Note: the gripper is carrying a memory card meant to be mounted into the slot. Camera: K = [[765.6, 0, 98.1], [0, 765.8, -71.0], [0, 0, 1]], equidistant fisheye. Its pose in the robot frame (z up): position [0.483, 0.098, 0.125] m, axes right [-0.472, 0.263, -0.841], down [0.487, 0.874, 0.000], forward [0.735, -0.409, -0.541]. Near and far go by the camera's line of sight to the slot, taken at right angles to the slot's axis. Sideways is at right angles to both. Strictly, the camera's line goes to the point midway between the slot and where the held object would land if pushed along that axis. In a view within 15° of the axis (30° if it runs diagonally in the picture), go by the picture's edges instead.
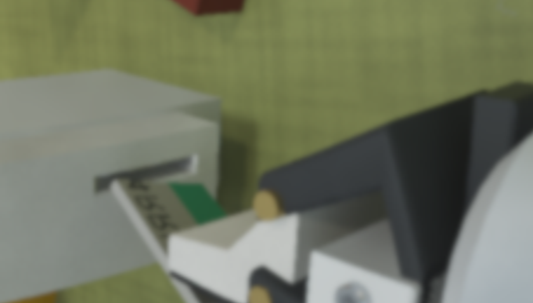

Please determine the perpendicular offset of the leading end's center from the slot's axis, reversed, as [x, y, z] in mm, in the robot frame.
[0.0, 0.0, -1.9]
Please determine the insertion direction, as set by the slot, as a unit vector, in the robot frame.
[0.87, -0.49, 0.00]
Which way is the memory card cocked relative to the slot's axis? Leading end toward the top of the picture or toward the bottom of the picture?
up
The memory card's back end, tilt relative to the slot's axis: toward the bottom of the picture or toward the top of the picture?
down
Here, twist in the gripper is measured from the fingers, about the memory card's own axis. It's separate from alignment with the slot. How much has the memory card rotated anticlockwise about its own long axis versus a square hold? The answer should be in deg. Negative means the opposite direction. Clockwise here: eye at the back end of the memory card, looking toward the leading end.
-16
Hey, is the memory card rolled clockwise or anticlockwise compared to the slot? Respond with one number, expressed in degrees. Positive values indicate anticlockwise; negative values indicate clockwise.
-15
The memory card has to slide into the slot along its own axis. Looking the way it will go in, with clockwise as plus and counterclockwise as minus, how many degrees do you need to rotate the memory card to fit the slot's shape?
-15°
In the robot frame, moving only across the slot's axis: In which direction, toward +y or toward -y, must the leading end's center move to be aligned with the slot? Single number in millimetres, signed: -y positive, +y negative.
0.0
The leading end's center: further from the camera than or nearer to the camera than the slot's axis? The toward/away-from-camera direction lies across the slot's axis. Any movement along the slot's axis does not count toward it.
nearer
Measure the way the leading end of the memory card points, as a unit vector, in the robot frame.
[0.55, -0.84, -0.06]
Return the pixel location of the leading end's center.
[158, 184]
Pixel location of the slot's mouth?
[147, 175]
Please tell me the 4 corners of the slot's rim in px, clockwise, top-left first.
[96, 178], [194, 157], [194, 172], [96, 194]
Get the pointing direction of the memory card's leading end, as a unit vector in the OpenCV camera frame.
[-0.43, -0.46, 0.77]
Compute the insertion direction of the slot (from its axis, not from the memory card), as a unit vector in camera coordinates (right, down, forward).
[-0.54, 0.00, 0.84]
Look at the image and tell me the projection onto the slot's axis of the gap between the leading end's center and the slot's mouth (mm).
6.2 mm
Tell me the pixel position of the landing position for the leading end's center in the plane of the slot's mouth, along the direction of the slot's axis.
[140, 177]
